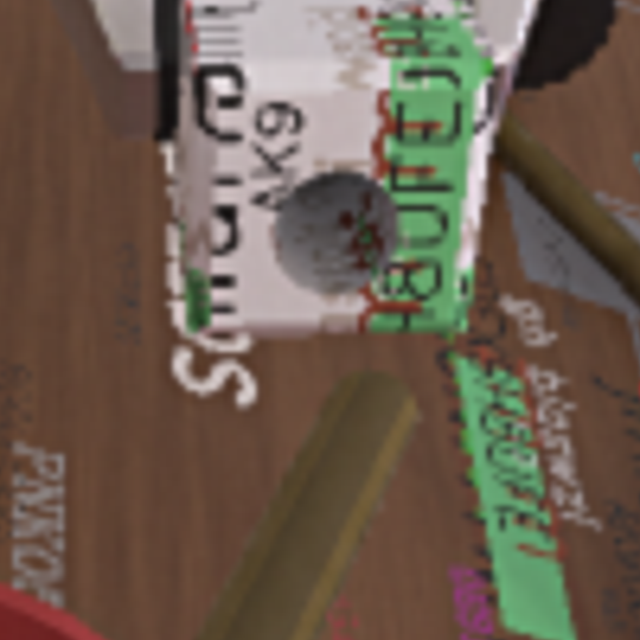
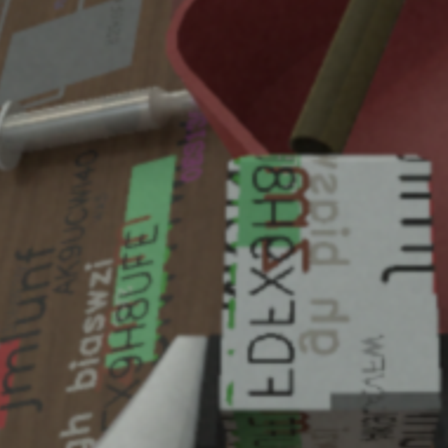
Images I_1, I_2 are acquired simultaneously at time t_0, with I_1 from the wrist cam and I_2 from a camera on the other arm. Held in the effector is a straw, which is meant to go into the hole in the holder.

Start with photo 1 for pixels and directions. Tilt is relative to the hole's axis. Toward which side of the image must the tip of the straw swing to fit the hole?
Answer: Left
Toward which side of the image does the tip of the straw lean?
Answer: Right
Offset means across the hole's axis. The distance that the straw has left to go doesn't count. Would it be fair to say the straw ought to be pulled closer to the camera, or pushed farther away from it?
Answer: pulled
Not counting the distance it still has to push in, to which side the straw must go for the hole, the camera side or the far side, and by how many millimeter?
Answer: To the camera side, 9.4 mm.
